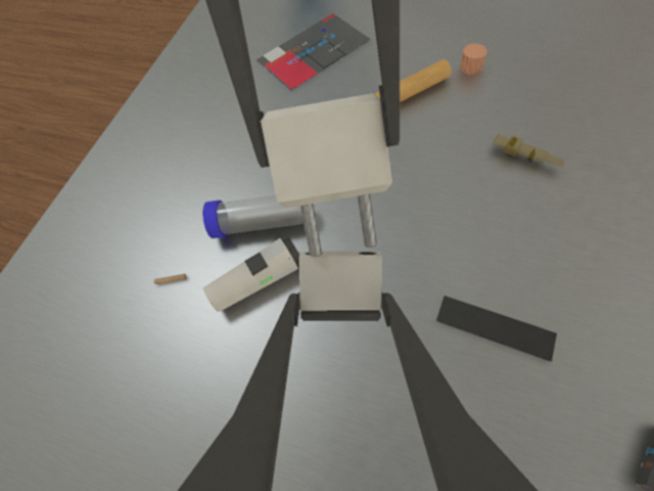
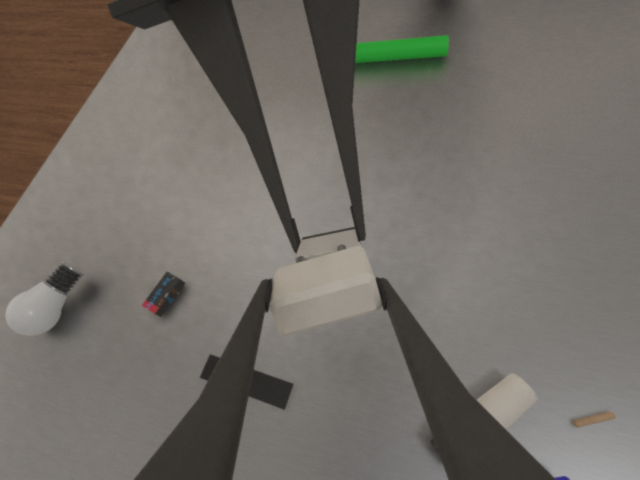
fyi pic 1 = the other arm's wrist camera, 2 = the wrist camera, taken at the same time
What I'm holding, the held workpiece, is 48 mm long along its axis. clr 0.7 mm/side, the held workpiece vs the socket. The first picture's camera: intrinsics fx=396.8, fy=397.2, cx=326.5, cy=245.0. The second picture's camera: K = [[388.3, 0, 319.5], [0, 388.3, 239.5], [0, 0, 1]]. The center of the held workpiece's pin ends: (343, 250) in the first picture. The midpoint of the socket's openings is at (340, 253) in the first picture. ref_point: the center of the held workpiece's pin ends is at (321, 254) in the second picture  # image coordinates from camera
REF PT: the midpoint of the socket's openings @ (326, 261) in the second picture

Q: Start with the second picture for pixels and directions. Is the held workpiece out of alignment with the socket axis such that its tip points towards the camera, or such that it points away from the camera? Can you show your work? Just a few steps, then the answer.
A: If it were straight, the held workpiece would be seen about 29° from end-on
It's seen about 22° from end-on
Its back end leans 29 - 22 = 7° towards the camera, so its tip points away from the camera
Answer: away
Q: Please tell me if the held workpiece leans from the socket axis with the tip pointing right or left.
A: left
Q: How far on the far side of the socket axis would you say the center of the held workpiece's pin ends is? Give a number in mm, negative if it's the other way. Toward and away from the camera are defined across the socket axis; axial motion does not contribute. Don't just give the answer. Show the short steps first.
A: The second picture: tip at (321, 254), socket at (326, 261)
The first picture: tip at (343, 250), socket at (340, 253)
Let g be the gap along the axis, d the offset away from the second picture's camera, and s the offset to the right in the second picture
s ≈ -3.1 mm
In the second picture it looks -2.9 mm out along the axis: 0.5 g + 0.87 d + 0.02 s = -2.9
In the first picture it looks 0.9 mm out along the axis: 0.98 g + 0.18 d + 0.08 s = 0.9
Solving: g = 2.0 mm, d = -4.4 mm
Answer: -4.4
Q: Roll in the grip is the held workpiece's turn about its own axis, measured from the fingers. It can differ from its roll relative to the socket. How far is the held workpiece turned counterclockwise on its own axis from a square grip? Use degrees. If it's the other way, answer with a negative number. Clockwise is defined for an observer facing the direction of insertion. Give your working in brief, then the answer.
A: Across its tip, its midline runs from (296, 261) to (346, 247)
Square in the fingers, that would run from (295, 254) to (347, 253)
So it's rolled about 17° counterclockwise
Answer: 17
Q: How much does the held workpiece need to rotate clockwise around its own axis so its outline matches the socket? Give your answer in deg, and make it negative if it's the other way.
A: 1
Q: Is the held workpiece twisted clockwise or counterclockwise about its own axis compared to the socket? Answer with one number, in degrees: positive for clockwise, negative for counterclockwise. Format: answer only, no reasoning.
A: -1
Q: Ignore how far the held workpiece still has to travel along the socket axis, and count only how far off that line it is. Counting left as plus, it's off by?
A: 3.1 mm
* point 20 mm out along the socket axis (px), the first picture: (340, 196)
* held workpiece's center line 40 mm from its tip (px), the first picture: (324, 130)
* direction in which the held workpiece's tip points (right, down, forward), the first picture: [0.17, 0.96, 0.24]
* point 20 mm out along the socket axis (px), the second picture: (322, 285)
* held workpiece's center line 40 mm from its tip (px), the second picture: (325, 297)
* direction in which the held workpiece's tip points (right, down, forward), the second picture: [-0.03, -0.35, 0.94]
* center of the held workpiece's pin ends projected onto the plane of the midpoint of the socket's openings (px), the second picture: (321, 252)
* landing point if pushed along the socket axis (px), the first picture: (343, 256)
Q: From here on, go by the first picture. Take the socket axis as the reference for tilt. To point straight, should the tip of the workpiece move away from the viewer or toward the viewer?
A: toward
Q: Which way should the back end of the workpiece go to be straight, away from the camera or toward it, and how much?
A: Away from the camera, 4 degrees.
